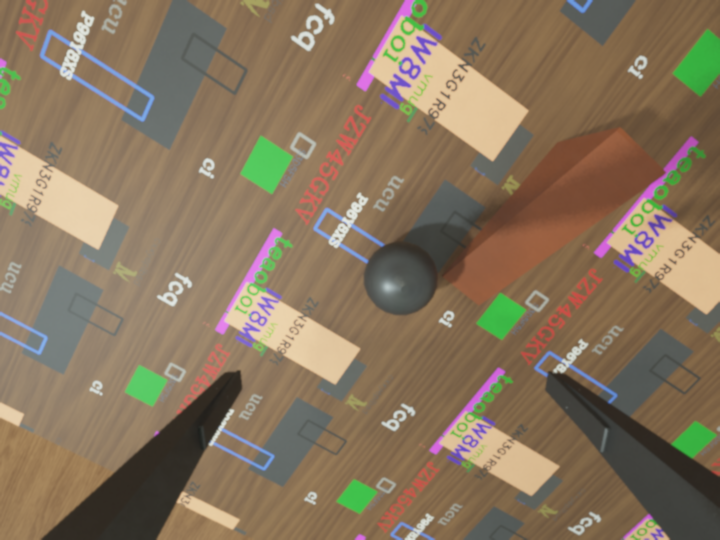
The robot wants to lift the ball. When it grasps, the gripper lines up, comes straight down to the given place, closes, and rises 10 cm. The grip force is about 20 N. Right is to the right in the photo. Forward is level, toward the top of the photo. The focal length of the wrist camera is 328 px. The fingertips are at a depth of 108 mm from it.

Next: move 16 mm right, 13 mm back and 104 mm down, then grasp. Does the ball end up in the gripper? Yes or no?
No

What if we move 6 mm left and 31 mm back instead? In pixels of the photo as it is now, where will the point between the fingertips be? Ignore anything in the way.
(372, 458)

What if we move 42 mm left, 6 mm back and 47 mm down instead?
(295, 335)

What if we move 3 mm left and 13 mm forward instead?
(385, 343)

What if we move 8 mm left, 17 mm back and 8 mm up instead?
(369, 440)

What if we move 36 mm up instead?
(407, 471)

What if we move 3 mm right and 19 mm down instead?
(397, 352)

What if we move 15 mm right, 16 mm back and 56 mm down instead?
(412, 345)

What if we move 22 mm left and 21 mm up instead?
(317, 422)
